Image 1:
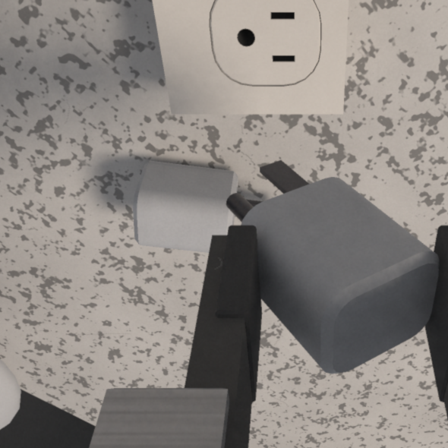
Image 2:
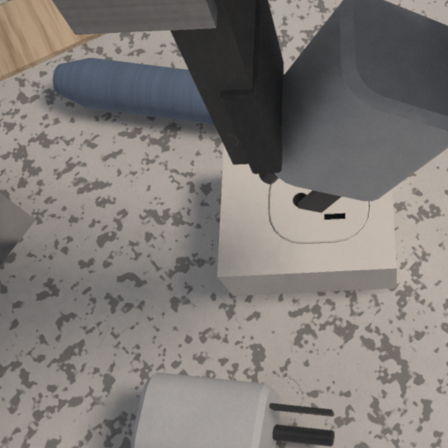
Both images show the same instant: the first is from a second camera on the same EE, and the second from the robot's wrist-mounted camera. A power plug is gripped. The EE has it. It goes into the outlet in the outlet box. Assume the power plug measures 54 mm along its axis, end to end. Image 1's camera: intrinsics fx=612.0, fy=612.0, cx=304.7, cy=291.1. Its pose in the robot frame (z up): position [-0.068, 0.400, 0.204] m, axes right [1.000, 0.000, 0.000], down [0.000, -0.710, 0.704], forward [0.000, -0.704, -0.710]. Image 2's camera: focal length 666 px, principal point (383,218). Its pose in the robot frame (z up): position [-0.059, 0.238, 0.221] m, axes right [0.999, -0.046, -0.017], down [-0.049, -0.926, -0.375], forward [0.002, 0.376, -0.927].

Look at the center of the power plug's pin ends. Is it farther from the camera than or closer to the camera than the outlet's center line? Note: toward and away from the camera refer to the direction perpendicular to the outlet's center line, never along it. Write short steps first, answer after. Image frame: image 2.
Image 2: leading end at (289,180), outlet at (318,199)
Image 1: leading end at (253,192), outlet at (265,37)
Let g be the gap along the axis, d the offset away from image 2's camera, and s the offset to the right in image 2
s ≈ -6.2 mm
In image 2 it looks 6.0 mm out along the axis: 0.42 g + 0.91 d + 0.03 s = 6.0
In image 1 it looks 37.0 mm out along the axis: 0.38 g - 0.85 d - 0.37 s = 37.0
Solving: g = 52.4 mm, d = -17.4 mm
Answer: closer

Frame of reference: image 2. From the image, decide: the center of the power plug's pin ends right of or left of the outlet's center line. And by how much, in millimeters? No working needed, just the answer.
6.2 mm left

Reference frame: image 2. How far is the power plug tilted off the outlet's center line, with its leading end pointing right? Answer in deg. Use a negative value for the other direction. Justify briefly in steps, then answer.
Leading end at (289,180)
50 mm back along its center line: (404,70)
If it were straight, that would be at (247,56)
The difference has a component of 149.4 px right
At about 5.58 px/mm, that's 149.4 / 5.58 = 26.8 mm
Its back end leans asin(26.8 / 50) = 32° that way, so its leading end points left
Answer: -32
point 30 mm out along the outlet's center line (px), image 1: (260,84)
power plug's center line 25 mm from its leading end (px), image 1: (307,243)
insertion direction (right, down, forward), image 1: [0.00, -0.70, 0.71]
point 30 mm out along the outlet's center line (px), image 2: (307,156)
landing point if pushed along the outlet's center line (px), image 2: (314,252)
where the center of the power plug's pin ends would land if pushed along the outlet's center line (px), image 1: (263,95)

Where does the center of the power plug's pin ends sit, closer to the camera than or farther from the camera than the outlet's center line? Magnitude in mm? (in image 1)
18.3 mm farther

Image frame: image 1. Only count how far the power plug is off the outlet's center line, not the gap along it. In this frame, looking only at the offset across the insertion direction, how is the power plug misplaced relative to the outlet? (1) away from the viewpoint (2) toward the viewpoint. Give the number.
1
